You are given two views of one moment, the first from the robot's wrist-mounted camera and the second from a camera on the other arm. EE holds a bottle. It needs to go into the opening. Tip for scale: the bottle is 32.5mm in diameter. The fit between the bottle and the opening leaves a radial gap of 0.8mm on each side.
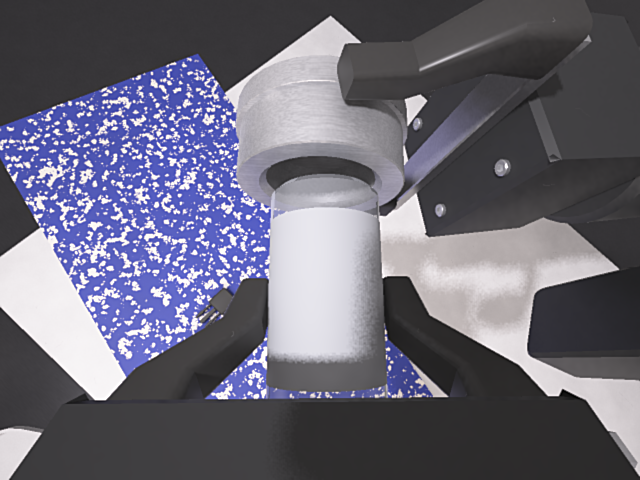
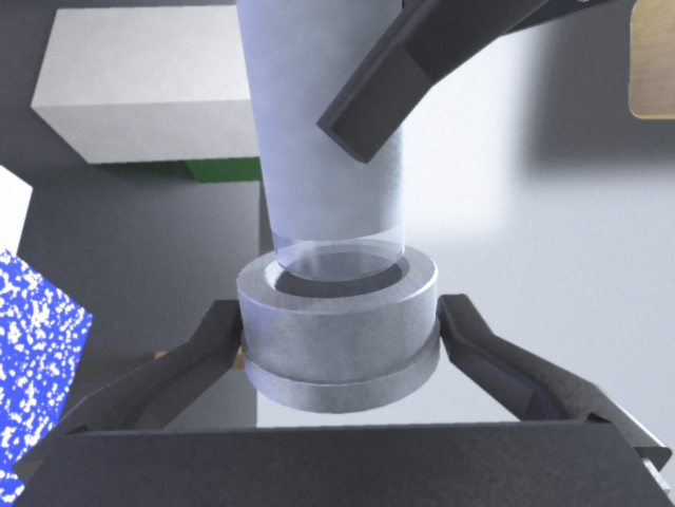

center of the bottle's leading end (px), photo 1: (324, 194)
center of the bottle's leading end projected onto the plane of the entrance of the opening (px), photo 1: (325, 185)
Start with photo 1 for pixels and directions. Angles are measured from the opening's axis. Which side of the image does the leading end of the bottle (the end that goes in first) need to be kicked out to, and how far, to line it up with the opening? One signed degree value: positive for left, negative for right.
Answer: -2°
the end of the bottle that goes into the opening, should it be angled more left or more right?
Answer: right
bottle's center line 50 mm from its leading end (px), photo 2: (321, 31)
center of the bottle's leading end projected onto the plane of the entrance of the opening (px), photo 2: (341, 267)
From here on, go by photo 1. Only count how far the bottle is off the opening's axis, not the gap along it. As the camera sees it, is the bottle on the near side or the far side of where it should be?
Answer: the near side
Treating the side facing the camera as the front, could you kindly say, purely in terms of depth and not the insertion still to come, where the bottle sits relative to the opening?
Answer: In front of it
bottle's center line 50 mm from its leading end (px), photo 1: (326, 364)
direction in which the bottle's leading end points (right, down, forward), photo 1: [-0.01, -0.97, 0.23]
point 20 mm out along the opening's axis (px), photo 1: (318, 249)
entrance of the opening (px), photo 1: (320, 187)
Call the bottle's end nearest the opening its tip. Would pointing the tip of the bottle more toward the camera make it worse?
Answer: Yes
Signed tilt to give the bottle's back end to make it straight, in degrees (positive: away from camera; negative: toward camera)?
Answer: -2°
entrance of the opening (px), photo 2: (336, 266)
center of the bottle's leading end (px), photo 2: (340, 257)
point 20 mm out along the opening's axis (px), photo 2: (331, 189)
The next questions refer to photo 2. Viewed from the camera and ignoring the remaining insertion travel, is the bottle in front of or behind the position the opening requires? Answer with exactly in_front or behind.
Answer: in_front
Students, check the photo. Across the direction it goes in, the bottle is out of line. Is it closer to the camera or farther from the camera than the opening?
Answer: Closer
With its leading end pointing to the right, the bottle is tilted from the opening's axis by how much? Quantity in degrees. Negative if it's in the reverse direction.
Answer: 1
